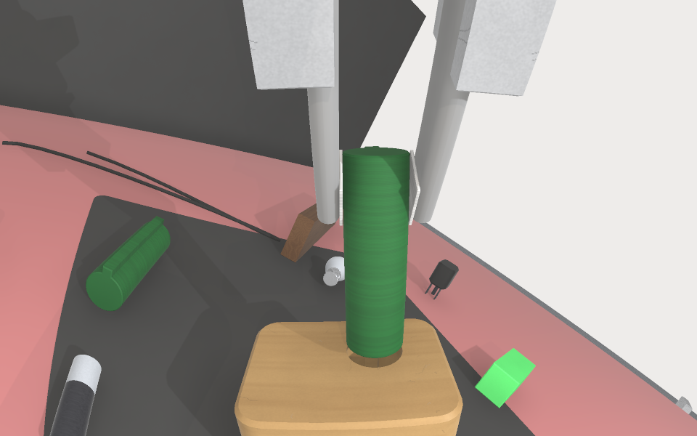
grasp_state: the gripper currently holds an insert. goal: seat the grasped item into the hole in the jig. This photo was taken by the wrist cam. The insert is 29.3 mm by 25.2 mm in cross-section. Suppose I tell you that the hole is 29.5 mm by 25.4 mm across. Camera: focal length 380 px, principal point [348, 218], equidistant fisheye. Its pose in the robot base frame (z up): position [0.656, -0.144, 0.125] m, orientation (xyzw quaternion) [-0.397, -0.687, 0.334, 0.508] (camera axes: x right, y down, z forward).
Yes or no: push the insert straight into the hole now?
Yes. It's lined up and straight, so guide it straight in.
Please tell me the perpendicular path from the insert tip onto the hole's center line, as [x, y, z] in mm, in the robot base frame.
[0.0, 0.0, 0.0]
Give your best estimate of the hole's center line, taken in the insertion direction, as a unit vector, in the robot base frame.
[-0.10, 0.44, -0.89]
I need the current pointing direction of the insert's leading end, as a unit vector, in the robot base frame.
[-0.10, 0.44, -0.89]
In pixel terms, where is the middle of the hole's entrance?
[374, 349]
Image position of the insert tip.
[374, 341]
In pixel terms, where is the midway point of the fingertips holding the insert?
[374, 205]
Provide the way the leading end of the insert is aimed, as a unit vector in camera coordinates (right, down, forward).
[0.02, 0.95, 0.30]
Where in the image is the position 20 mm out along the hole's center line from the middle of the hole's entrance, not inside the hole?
[375, 312]
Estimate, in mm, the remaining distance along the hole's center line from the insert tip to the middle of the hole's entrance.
5 mm
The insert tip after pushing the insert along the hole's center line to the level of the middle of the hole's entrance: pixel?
[374, 349]
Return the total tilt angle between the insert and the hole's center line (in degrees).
0 deg
